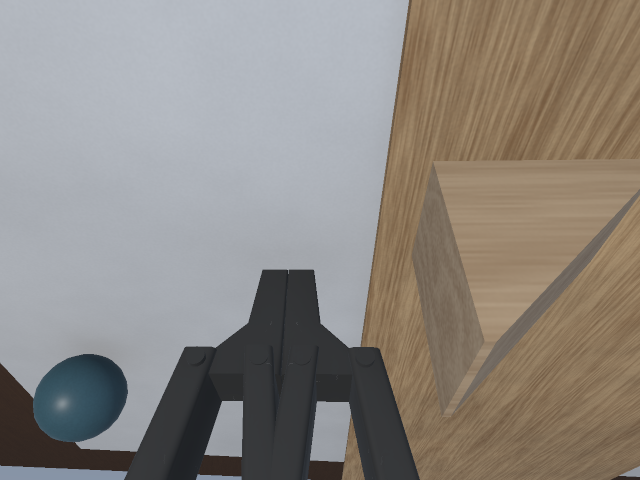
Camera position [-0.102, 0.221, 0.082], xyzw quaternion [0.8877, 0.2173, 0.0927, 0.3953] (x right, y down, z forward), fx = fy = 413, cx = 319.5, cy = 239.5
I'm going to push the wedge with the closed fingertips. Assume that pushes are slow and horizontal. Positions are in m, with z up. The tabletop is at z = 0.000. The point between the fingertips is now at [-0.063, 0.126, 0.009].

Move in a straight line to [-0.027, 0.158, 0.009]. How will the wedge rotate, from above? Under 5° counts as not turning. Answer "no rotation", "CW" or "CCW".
CCW

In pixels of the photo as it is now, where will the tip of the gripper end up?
[455, 262]

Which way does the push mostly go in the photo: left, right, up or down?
right

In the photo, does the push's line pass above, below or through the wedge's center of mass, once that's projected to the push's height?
Below it
